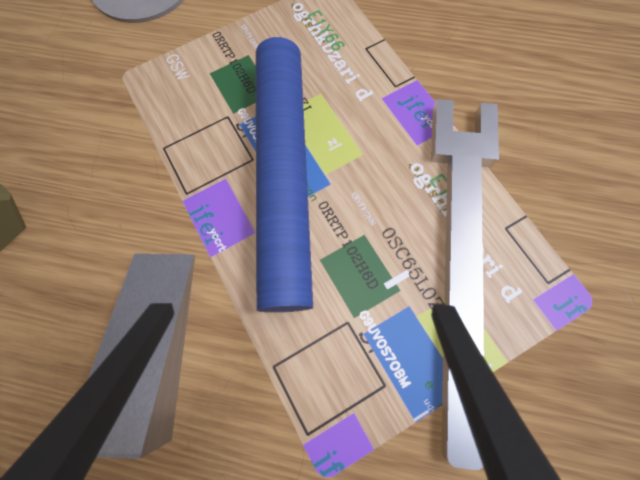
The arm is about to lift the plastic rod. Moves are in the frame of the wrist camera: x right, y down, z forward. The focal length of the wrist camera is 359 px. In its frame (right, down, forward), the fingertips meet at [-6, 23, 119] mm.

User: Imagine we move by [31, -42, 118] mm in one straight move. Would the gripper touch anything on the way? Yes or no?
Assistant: Yes

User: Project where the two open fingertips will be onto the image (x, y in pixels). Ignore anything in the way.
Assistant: [292, 211] and [423, 211]

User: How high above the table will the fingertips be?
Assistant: 20 mm
